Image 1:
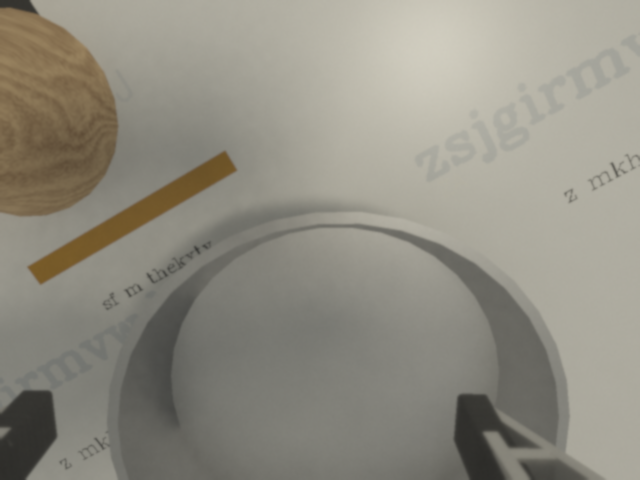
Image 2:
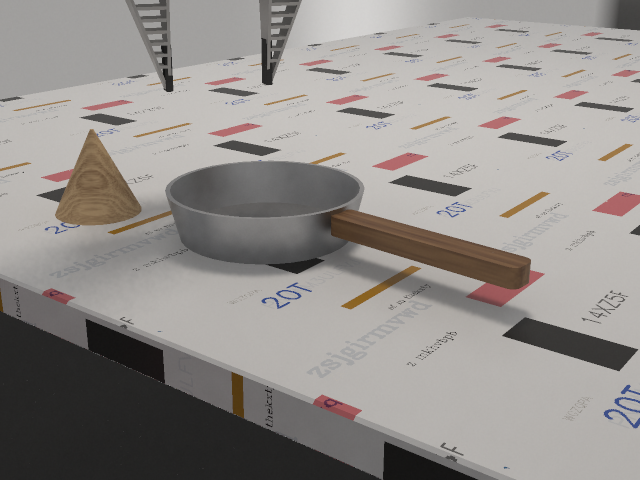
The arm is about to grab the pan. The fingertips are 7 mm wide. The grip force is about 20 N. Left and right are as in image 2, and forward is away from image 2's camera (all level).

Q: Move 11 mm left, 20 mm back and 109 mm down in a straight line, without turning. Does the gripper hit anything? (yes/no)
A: yes
